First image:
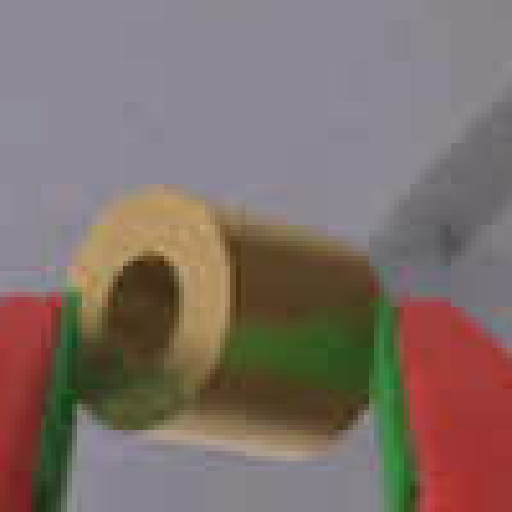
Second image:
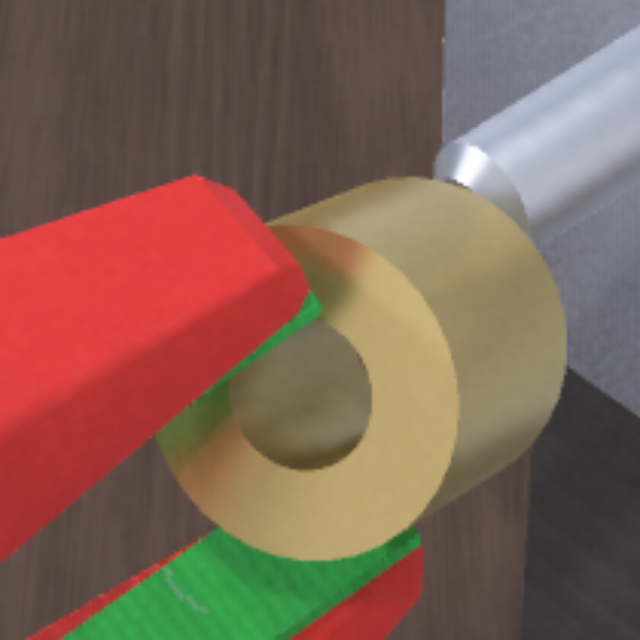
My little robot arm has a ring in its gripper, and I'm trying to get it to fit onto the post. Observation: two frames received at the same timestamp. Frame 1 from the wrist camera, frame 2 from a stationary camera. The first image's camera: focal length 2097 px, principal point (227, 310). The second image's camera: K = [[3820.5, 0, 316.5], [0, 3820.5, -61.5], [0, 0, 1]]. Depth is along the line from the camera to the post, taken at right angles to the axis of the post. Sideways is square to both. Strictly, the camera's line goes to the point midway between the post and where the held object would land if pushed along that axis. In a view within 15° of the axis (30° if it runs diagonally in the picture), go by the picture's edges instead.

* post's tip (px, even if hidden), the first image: (283, 354)
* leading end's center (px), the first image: (302, 344)
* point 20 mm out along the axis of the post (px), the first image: (211, 416)
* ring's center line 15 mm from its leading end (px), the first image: (176, 317)
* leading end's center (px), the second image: (419, 333)
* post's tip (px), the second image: (463, 216)
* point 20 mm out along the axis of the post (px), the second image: (228, 366)
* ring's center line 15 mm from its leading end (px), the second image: (325, 380)
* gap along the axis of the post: 6.8 mm
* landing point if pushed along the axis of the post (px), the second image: (496, 282)
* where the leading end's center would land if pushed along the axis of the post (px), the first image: (323, 325)
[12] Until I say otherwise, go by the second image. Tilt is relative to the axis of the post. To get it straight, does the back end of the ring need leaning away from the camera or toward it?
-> Away from the camera
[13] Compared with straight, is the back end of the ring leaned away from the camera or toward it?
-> Toward the camera
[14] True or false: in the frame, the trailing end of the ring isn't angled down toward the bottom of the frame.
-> True
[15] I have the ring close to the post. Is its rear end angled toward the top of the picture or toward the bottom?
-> Top
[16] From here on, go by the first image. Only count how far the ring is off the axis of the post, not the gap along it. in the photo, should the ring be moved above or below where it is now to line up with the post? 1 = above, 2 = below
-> 2
